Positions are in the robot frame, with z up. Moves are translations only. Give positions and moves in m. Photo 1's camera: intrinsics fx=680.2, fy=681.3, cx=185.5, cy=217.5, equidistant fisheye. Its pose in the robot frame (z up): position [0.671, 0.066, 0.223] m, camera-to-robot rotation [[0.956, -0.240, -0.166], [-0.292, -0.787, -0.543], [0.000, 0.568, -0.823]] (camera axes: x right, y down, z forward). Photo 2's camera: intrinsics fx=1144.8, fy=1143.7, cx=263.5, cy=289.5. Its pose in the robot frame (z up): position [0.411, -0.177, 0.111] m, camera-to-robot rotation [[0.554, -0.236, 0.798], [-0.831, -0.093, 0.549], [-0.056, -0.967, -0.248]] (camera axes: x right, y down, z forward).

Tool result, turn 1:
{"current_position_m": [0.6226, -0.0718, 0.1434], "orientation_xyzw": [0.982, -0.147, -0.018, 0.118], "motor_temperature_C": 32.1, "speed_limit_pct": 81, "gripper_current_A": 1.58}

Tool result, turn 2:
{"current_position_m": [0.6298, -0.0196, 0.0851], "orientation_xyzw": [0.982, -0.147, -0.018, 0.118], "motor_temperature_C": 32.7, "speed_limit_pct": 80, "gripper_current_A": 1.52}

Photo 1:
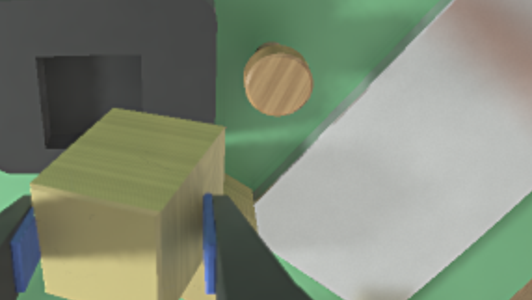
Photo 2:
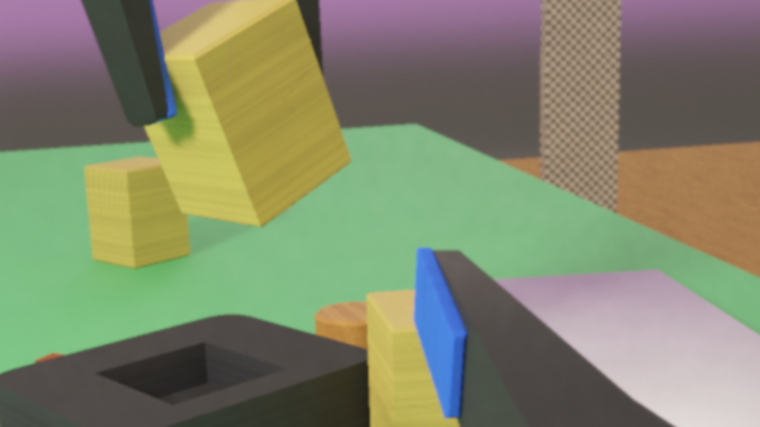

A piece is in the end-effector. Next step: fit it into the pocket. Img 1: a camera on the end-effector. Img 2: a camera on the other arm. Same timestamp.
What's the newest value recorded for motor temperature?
32.7 C

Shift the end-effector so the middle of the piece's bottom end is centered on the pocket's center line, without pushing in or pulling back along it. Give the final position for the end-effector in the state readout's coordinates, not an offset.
[0.6049, -0.0114, 0.0851]

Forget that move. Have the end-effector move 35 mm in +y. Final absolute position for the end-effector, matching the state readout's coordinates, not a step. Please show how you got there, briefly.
Now at [0.6298, -0.0196, 0.0851]
Move by [0.0000, 0.0350, 0.0000]
x: 0.6298 + 0.0000 = 0.6298
y: -0.0196 + 0.0350 = 0.0154
z: 0.0851 + 0.0000 = 0.0851
Answer: [0.6298, 0.0154, 0.0851]

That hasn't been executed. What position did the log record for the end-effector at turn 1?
[0.6226, -0.0718, 0.1434]

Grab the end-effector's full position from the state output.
[0.6298, -0.0196, 0.0851]
